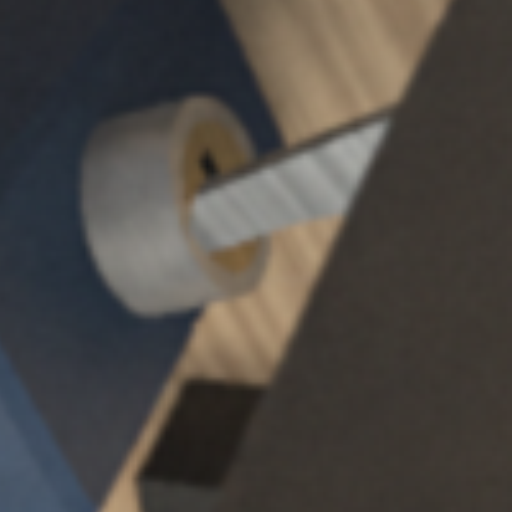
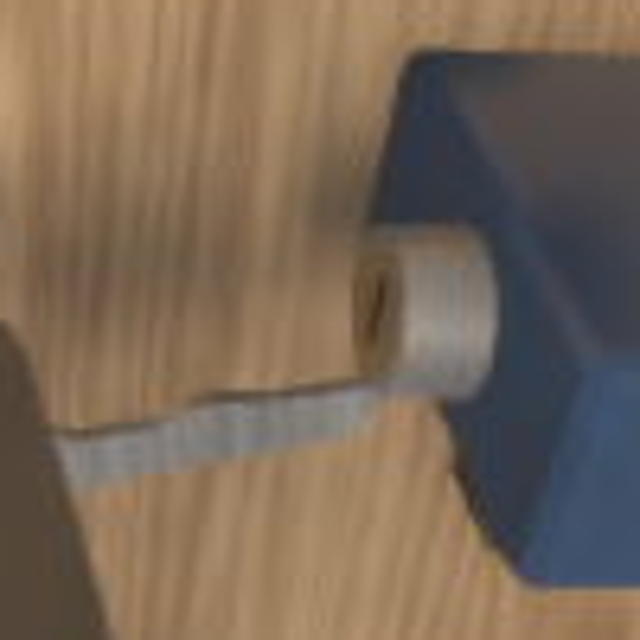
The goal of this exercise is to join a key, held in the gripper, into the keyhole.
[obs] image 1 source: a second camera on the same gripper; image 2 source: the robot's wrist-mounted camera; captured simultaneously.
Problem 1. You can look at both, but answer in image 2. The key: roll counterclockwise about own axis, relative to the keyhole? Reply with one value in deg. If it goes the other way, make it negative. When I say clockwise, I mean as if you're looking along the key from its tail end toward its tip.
+8
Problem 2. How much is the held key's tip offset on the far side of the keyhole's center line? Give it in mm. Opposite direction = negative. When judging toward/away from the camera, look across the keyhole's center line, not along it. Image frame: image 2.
-7.5
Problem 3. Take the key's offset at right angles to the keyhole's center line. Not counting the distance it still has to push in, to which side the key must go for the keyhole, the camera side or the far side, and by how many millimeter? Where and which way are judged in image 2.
To the far side, 7.5 mm.
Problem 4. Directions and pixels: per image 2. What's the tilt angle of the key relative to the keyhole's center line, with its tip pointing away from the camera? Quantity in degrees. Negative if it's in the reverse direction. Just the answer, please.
-2
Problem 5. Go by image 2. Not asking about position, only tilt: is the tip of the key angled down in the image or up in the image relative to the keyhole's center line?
Up
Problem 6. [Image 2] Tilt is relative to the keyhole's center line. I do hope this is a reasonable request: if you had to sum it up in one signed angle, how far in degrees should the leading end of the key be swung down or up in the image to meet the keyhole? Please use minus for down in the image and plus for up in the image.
-12°
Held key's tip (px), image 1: (201, 234)
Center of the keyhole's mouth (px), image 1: (222, 196)
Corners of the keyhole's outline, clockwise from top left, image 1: (207, 146), (246, 228), (237, 245), (197, 162)
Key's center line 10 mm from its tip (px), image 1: (291, 199)
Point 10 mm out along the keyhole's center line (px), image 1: (320, 172)
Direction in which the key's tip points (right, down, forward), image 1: [-0.84, 0.32, 0.43]
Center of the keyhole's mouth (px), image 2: (377, 310)
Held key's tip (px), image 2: (373, 390)
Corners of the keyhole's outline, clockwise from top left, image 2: (381, 268), (388, 284), (372, 352), (365, 336)
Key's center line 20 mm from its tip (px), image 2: (182, 428)
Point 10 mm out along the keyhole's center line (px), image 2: (284, 309)
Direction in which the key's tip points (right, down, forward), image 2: [0.98, -0.19, 0.02]
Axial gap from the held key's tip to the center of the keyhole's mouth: 2.6 mm
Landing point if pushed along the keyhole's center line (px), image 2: (399, 390)
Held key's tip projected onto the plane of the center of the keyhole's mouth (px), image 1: (174, 240)
